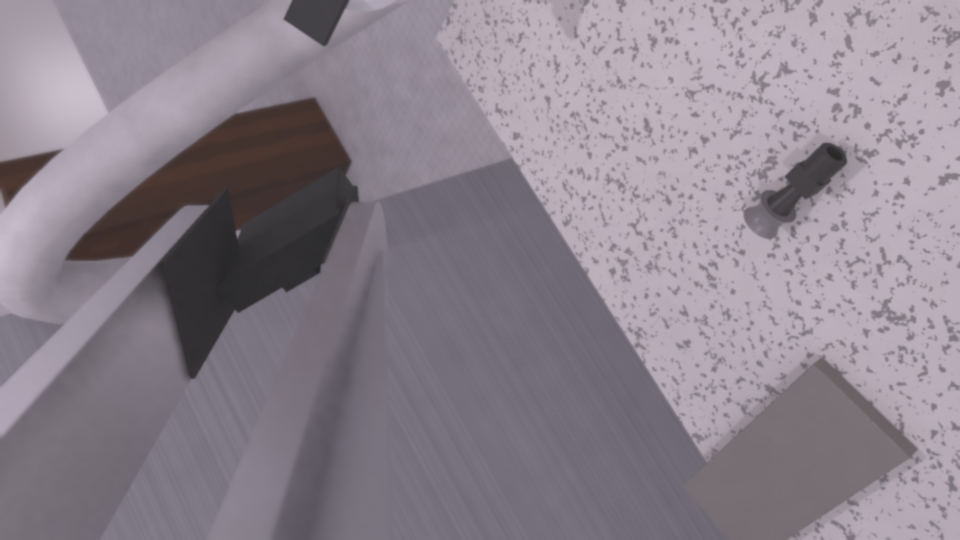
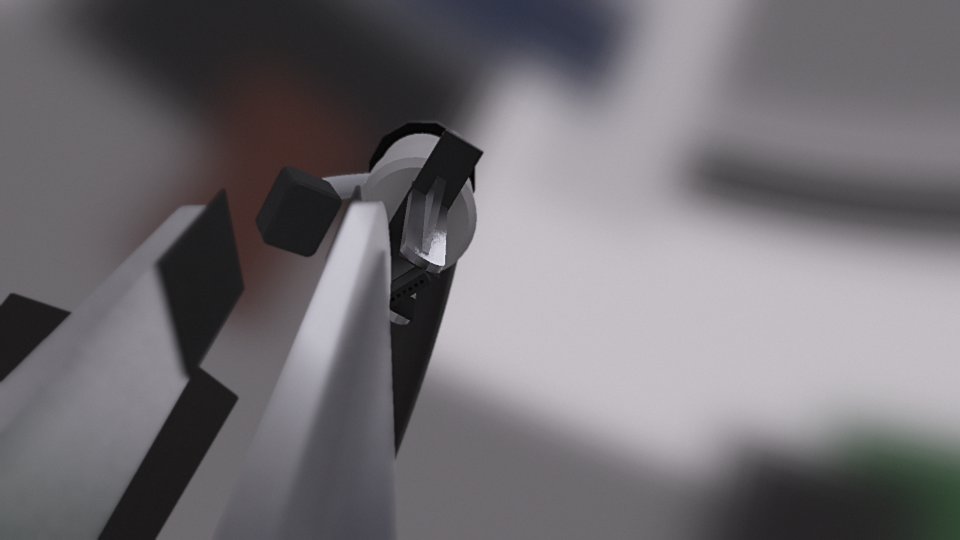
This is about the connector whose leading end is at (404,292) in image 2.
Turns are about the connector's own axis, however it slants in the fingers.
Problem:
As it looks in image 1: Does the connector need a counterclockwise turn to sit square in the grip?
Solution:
no
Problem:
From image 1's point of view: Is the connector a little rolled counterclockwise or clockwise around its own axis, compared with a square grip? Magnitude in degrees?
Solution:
counterclockwise, 28 deg
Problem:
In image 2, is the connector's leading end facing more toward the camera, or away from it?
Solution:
toward
